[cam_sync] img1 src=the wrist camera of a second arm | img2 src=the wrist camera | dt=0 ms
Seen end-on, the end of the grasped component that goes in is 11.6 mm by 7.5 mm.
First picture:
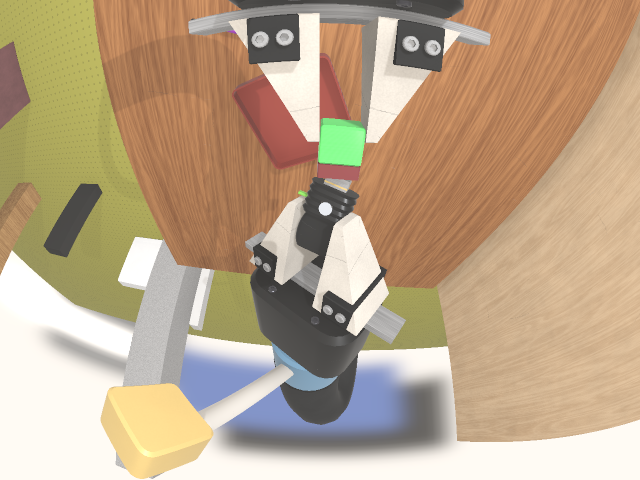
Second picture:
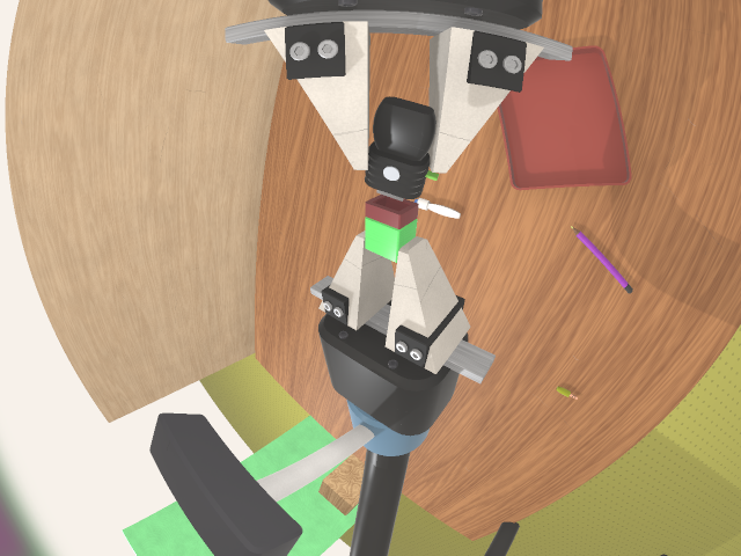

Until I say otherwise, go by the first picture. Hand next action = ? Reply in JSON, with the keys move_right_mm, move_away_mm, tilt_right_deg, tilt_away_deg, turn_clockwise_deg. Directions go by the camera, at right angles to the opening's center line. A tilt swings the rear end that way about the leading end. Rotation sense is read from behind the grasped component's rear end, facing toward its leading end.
{"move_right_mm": -1.7, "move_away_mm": -3.1, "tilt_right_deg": 14, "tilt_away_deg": 15, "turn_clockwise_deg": 18}
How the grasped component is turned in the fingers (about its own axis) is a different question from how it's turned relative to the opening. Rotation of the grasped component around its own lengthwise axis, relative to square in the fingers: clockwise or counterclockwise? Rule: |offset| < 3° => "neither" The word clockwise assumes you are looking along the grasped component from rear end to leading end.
Clockwise
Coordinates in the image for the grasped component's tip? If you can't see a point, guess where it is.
[340, 176]
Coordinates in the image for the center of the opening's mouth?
[337, 172]
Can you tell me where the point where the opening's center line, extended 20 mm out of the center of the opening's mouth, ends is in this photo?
[332, 207]
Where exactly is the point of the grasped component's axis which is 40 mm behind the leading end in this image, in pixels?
[312, 245]
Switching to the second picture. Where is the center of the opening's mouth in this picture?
[392, 203]
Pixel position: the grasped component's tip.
[392, 192]
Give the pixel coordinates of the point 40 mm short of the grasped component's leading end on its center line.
[407, 109]
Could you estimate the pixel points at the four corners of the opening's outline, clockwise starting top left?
[373, 202], [386, 196], [410, 204], [398, 210]
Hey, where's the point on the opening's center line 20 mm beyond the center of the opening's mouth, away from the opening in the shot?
[394, 157]
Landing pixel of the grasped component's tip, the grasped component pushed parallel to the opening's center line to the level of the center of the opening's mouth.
[392, 199]
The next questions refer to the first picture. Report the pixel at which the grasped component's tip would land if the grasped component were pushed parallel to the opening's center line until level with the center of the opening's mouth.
[341, 170]
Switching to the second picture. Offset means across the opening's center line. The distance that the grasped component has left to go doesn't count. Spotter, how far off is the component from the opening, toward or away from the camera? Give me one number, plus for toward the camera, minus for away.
-3.6 mm
